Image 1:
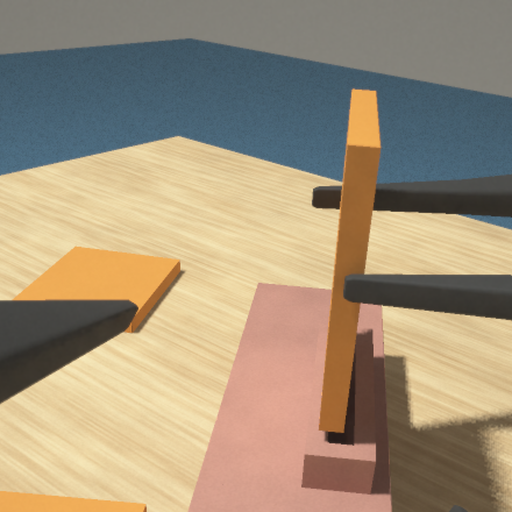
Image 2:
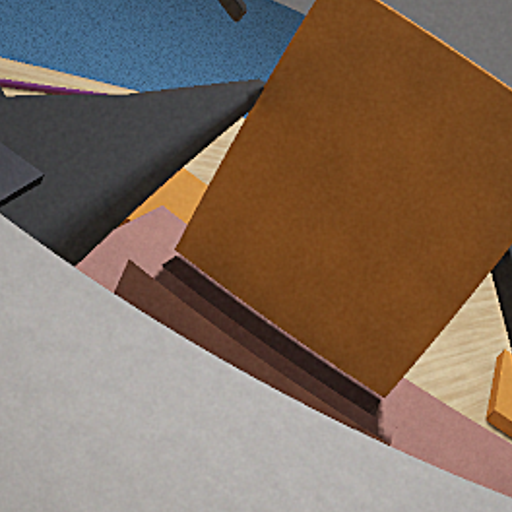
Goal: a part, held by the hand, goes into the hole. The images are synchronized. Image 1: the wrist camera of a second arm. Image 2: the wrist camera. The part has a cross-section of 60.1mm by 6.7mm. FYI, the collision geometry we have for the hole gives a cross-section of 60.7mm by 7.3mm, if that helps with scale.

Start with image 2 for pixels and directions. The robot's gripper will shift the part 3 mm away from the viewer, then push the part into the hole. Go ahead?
Not yet. That move goes the wrong way. Shift the part 3 mm toward the viewer. Then push it straight in.
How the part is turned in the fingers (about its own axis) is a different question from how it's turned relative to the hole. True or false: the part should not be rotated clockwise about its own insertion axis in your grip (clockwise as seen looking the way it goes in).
True
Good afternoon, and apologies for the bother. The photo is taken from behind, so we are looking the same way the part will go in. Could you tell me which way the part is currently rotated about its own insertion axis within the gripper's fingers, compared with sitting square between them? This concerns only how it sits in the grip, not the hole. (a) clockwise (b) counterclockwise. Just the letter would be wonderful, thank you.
a
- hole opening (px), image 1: (343, 382)
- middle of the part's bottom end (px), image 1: (334, 372)
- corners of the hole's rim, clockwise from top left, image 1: (335, 333), (356, 335), (354, 445), (327, 442)
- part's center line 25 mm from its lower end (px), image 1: (343, 296)
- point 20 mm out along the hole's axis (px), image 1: (350, 324)
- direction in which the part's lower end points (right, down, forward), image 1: [-0.06, 0.80, 0.59]
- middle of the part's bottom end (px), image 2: (281, 320)
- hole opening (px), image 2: (270, 336)
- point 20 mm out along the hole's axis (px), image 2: (312, 274)
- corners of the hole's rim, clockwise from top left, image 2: (160, 265), (176, 255), (380, 400), (374, 417)
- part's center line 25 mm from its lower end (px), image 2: (335, 240)
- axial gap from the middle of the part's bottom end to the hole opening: 4 mm
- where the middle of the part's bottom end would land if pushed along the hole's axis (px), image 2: (274, 330)
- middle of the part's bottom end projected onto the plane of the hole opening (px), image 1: (333, 381)
